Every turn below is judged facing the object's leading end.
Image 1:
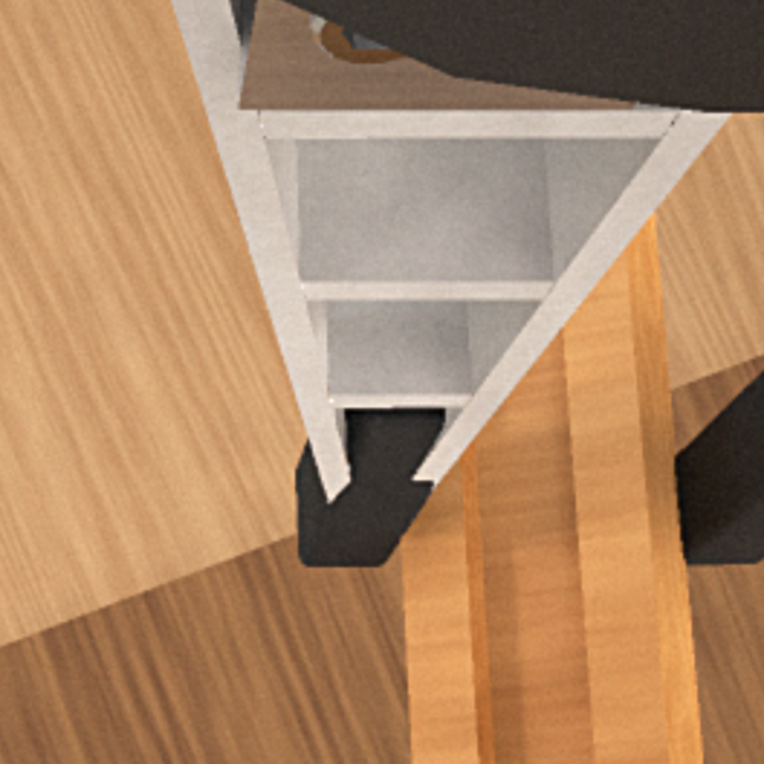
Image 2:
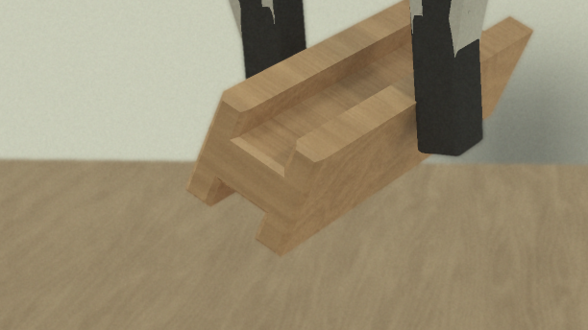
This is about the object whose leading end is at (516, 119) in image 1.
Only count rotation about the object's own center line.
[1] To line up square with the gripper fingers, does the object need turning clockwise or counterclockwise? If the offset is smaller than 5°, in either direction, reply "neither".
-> counterclockwise
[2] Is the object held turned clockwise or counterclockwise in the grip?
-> clockwise
